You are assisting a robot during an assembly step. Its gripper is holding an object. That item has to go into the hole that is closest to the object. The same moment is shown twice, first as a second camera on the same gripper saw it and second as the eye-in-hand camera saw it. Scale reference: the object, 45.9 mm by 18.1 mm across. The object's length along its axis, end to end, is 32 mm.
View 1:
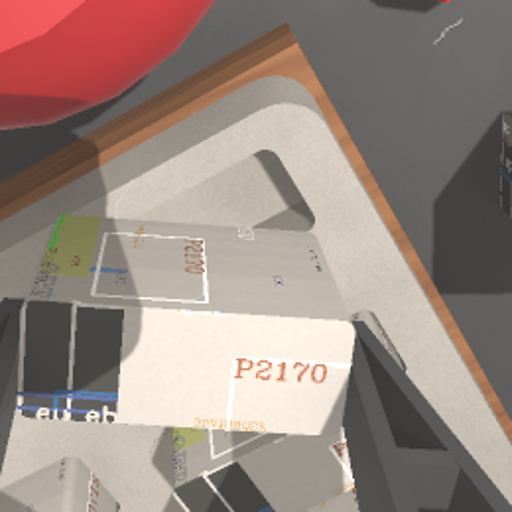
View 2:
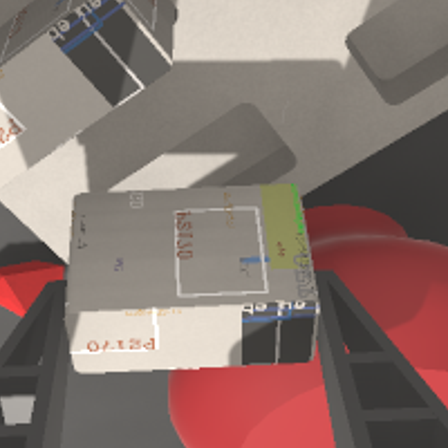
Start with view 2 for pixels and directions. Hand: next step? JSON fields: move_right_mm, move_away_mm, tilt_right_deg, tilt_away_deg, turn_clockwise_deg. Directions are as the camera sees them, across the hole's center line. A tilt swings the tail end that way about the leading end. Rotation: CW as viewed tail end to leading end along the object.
{"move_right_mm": -0.7, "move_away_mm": -0.9, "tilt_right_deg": -3, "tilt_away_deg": -8, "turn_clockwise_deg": -35}
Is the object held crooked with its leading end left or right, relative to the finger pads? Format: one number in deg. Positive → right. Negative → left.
0
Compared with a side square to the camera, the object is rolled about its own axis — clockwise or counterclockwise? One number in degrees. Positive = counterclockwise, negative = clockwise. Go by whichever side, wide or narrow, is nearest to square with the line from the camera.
0
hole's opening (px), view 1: (184, 244)
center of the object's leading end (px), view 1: (183, 271)
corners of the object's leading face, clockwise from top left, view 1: (54, 213), (318, 232), (307, 326), (49, 309)
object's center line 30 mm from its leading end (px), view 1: (184, 364)
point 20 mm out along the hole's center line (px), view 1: (188, 309)
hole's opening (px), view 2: (184, 189)
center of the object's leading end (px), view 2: (187, 220)
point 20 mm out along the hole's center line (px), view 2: (183, 245)
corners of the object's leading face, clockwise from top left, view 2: (71, 192), (300, 182), (295, 245), (82, 255)
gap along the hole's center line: 10.2 mm
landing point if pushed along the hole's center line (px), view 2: (188, 192)
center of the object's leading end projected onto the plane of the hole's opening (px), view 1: (181, 240)
